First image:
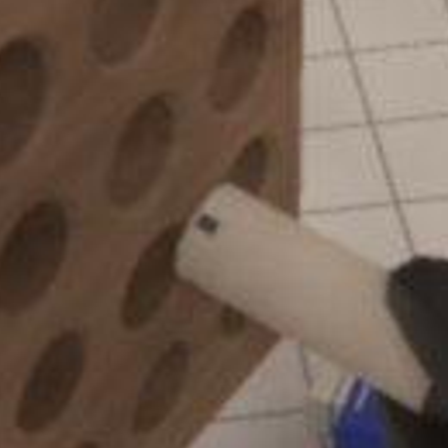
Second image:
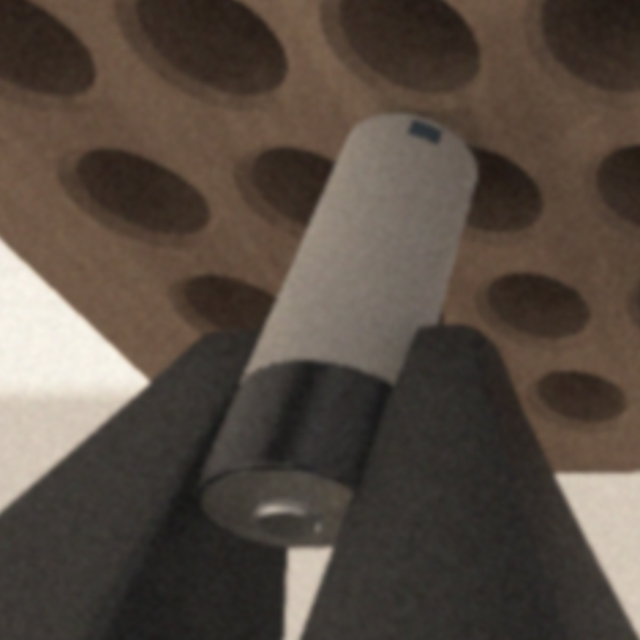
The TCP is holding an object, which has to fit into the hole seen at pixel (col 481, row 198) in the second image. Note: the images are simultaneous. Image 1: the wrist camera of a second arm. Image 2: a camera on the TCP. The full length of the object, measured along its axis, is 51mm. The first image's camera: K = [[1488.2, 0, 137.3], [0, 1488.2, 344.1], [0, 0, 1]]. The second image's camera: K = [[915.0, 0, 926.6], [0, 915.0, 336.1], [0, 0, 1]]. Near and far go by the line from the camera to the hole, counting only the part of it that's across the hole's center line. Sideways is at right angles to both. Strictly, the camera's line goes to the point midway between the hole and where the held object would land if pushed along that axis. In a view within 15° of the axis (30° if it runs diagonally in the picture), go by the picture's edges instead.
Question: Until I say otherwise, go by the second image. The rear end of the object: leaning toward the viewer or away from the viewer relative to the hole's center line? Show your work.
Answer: If it were straight, the object would be seen about 46° from end-on
It's seen about 41° from end-on
Its rear end leans 46 - 41 = 5° toward the viewer, so its tip points away from the viewer
=> Toward

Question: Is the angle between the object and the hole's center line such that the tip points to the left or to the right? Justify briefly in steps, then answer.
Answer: Tip at (414, 160)
50 mm back along its center line: (290, 511)
If it were straight, that would be at (208, 518)
The difference has a component of 72.1 px to the right
At about 13.32 px/mm, that's 72.1 / 13.32 = 5.4 mm
Its rear end leans asin(5.4 / 50) = 6° that way, so its tip points to the left
=> Left

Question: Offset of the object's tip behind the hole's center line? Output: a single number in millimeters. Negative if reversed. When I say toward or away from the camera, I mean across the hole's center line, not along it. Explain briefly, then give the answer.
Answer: The second image: tip at (414, 160), hole at (481, 198)
The first image: tip at (203, 229), hole at (159, 283)
Let g be the gap along the axis, d the offset away from the second image's camera, and s the offset to the right in the second image
s ≈ -8.7 mm
In the second image it looks -0.9 mm out along the axis: 0.73 g + 0.69 d + 0.03 s = -0.9
In the first image it looks 2.5 mm out along the axis: 0.9 g - 0.43 d + 0.1 s = 2.5
Solving: g = 2.2 mm, d = -3.2 mm
=> -3.2

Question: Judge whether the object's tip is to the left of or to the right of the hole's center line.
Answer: Left
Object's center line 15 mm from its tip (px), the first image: (296, 280)
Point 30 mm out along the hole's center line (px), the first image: (349, 369)
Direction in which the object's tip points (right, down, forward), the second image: [-0.15, -0.75, 0.65]
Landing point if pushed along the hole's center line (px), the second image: (420, 149)
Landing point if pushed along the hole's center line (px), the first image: (190, 224)
